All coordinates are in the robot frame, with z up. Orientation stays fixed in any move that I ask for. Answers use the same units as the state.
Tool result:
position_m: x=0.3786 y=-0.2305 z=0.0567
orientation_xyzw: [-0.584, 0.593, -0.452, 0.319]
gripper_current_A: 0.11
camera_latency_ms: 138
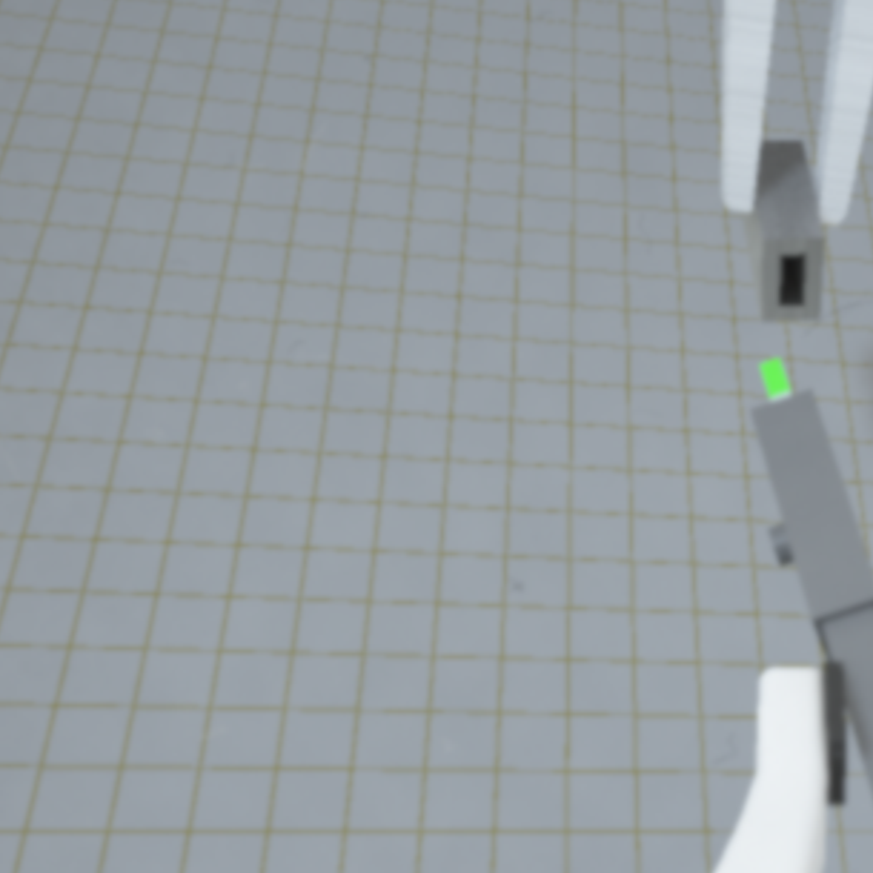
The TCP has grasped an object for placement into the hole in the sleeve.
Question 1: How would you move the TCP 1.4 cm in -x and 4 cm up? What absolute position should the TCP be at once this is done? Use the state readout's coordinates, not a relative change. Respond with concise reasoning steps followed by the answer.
Now at x=0.3786 y=-0.2305 z=0.0567
Move by x=-0.0140 y=0.0000 z=0.0400
x: 0.3786 - 0.0140 = 0.3646
y: -0.2305 + 0.0000 = -0.2305
z: 0.0567 + 0.0400 = 0.0967
Answer: x=0.3646 y=-0.2305 z=0.0967
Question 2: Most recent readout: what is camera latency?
138 ms
